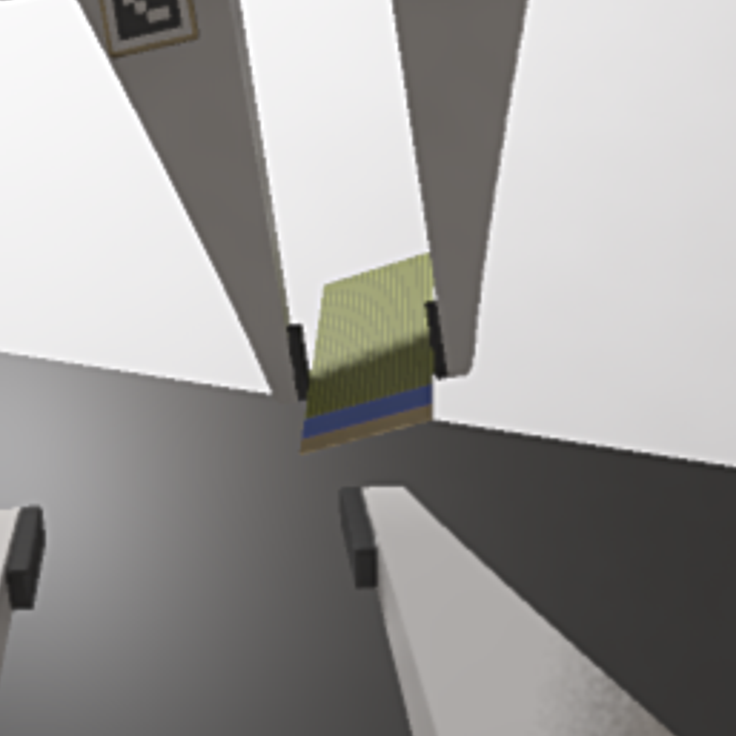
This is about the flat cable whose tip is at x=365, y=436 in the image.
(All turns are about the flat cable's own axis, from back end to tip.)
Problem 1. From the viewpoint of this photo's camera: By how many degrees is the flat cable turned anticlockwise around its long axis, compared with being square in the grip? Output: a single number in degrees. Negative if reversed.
8
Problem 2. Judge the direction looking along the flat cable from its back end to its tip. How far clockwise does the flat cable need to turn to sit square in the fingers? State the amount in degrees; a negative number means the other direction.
-8
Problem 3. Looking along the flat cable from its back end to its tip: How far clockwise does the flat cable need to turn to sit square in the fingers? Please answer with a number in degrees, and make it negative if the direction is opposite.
-8
